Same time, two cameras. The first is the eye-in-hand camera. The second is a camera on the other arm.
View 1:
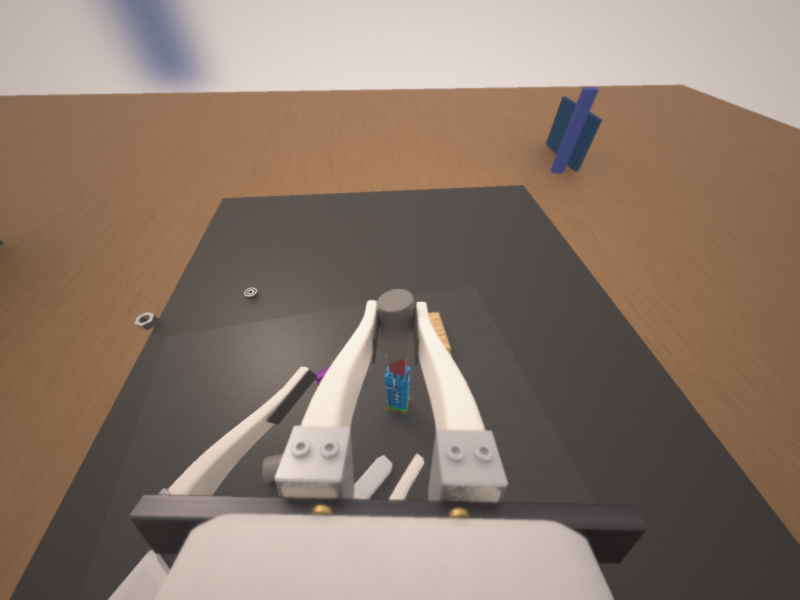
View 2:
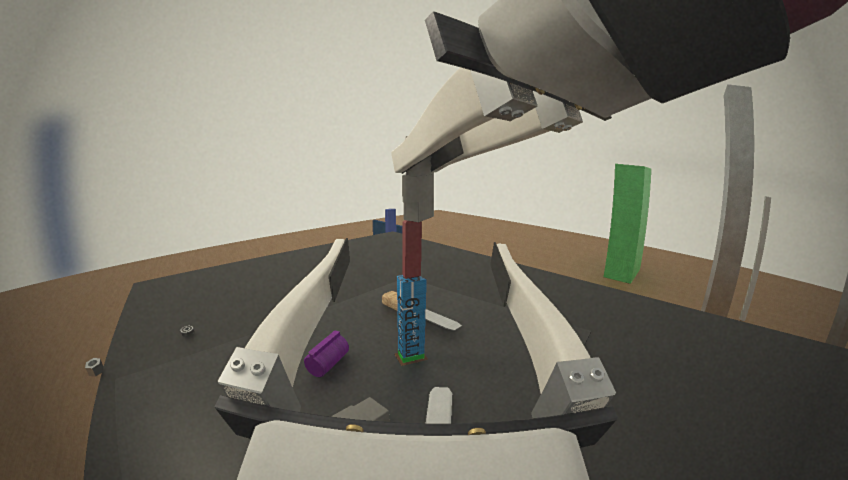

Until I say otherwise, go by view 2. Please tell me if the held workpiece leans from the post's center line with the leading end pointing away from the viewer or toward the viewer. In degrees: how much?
1 degree away
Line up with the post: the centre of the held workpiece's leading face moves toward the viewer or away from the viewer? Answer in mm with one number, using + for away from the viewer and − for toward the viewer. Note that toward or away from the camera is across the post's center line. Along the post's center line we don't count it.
5.0
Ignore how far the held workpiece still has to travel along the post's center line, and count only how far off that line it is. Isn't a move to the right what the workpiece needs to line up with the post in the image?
No
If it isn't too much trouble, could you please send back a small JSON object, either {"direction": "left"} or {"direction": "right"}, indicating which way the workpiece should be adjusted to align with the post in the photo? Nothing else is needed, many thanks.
{"direction": "left"}
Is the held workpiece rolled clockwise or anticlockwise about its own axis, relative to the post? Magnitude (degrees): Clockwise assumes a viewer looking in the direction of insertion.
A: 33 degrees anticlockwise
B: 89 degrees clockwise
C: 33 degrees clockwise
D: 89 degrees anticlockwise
A
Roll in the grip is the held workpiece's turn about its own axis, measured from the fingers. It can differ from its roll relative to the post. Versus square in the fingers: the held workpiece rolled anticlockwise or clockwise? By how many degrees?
21 degrees anticlockwise
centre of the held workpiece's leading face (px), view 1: x=398, y=351
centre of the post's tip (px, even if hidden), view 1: x=397, y=344
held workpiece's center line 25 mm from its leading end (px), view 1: x=397, y=332
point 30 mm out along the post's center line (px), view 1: x=396, y=321
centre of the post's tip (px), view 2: x=412, y=219
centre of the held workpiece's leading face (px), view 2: x=418, y=218
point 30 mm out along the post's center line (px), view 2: x=412, y=179
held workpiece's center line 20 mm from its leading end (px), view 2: x=418, y=191
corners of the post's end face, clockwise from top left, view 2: x=405, y=219, x=417, y=218, x=419, y=219, x=406, y=220
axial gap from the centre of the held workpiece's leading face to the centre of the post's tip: 2.5 mm
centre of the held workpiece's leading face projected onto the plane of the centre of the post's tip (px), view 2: x=418, y=221
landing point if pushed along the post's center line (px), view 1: x=398, y=353
